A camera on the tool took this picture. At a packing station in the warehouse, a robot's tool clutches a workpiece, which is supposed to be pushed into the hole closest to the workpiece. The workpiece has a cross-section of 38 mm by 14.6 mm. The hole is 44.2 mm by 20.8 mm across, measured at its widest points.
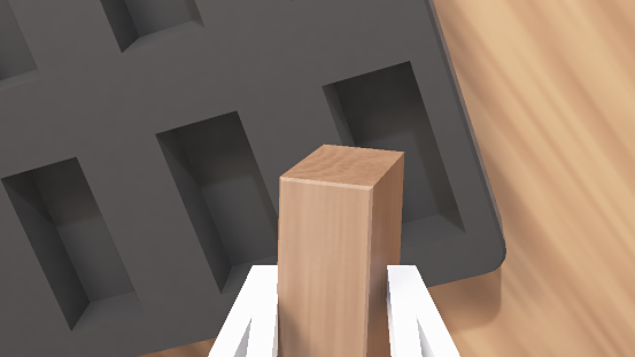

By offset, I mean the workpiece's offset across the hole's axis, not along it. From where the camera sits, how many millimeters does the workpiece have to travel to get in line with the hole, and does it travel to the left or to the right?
4.8 mm, to the right
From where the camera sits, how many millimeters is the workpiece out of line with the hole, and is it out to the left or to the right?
4.8 mm, to the left
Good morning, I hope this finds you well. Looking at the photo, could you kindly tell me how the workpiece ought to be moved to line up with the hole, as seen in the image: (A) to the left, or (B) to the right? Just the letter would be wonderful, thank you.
B
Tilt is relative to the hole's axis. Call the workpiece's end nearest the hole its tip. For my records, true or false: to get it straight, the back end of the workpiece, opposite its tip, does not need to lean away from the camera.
False
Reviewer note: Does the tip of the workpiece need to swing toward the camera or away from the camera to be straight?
The tip needs to swing 10° toward the camera.
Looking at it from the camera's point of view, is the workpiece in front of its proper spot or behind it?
front
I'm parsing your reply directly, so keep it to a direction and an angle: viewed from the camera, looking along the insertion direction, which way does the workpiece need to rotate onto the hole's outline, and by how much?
counterclockwise 19°
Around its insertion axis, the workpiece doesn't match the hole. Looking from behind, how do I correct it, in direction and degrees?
Counter-clockwise by 19°
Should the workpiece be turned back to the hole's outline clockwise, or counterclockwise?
counterclockwise
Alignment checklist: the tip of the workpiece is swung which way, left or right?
right
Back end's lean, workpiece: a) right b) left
b
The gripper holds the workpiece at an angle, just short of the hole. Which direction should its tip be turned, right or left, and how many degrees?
Left, 11 degrees
